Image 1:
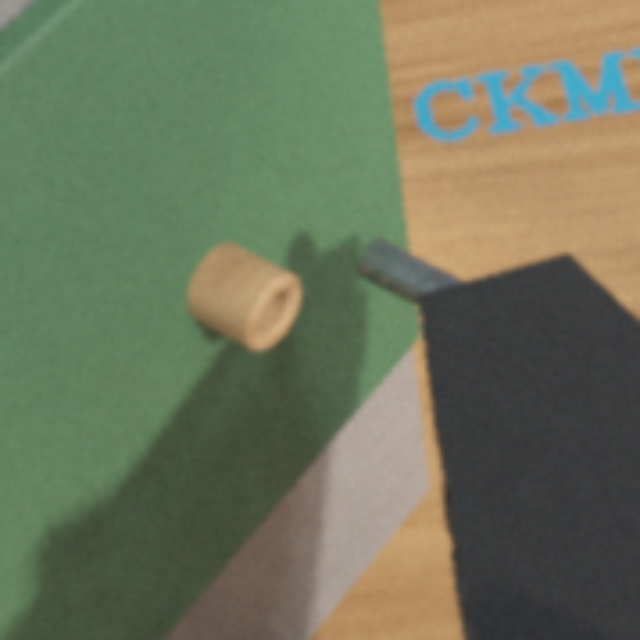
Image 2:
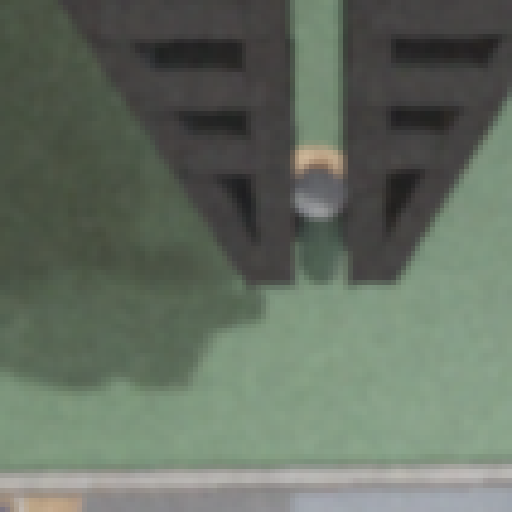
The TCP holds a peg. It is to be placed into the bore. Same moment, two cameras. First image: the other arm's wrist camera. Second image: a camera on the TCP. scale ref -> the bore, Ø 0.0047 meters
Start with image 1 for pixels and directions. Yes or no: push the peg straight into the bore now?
No. Shift the peg 0.009 m down in the image and 0.005 m towards the camera. Then guide it straight in.
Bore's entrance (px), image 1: (276, 313)
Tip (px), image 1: (371, 257)
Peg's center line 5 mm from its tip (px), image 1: (411, 278)
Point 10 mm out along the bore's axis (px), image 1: (357, 357)
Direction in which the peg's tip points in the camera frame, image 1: [-0.83, -0.39, 0.41]
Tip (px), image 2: (321, 265)
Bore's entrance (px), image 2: (314, 181)
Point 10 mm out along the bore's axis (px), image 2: (314, 154)
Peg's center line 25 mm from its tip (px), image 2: (319, 201)
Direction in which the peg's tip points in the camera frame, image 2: [-0.01, 0.11, 0.99]
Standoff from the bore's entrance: 0.004 m
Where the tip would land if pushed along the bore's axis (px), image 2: (321, 273)
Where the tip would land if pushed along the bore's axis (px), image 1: (338, 241)
